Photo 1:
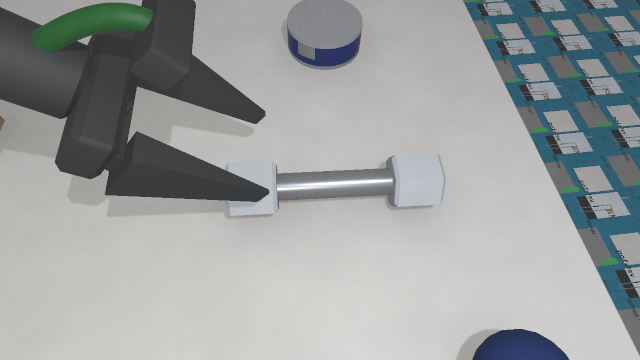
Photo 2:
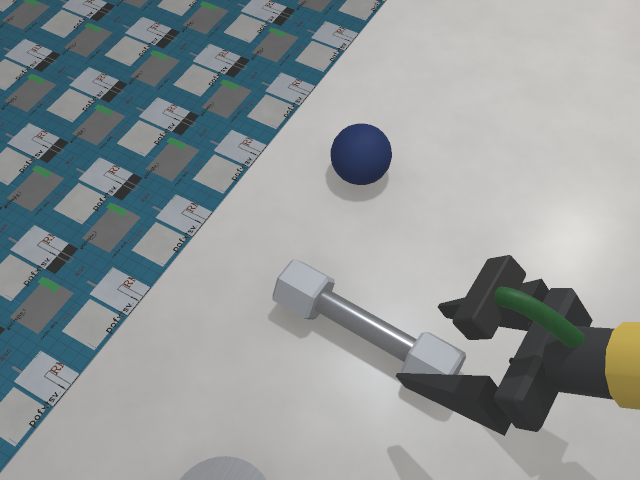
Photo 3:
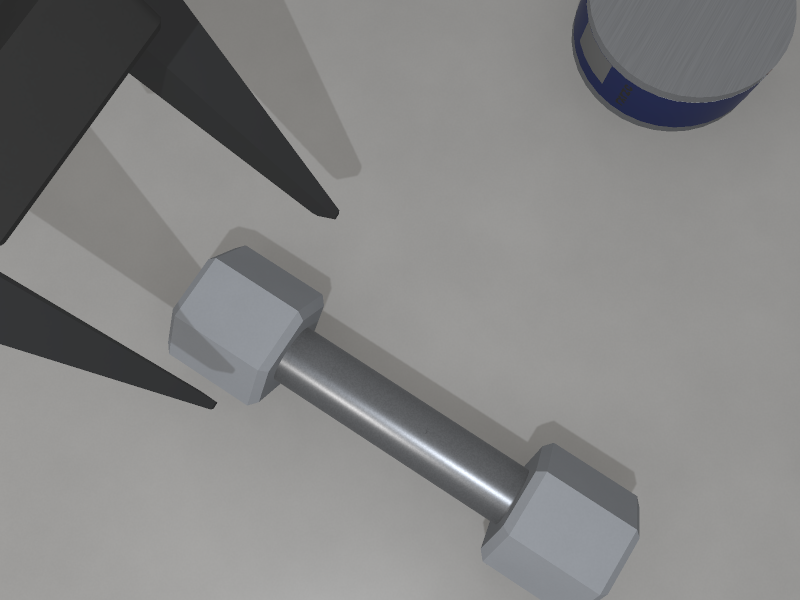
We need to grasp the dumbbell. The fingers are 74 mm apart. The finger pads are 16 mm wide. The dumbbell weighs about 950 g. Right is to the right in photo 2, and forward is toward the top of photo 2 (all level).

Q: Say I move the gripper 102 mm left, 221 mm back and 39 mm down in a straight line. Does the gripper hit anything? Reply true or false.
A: false
